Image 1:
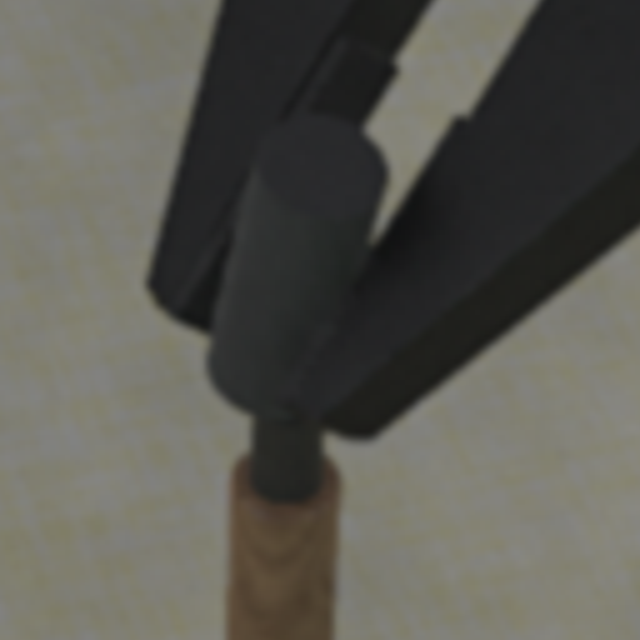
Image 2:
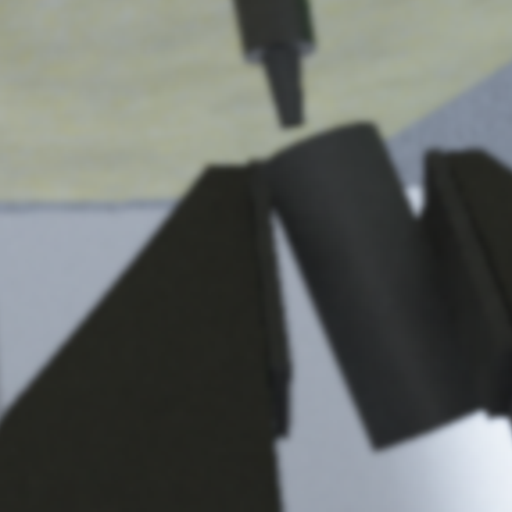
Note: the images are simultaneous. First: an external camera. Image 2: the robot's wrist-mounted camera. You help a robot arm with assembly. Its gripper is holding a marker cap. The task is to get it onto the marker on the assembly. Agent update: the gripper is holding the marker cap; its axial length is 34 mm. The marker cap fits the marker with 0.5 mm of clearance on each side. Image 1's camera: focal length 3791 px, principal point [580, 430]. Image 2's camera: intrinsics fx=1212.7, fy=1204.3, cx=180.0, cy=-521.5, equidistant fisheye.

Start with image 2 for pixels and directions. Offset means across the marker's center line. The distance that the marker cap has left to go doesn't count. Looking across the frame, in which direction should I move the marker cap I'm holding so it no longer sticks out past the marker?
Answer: To the left.

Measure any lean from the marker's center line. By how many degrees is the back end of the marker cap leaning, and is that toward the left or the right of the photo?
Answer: 11°, toward the right.

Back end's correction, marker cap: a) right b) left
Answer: b

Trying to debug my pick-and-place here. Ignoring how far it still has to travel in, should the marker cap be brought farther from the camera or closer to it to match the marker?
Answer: Closer

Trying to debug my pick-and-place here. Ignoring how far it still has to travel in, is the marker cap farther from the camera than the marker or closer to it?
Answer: Farther

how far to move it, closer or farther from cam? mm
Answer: closer, 5.7 mm
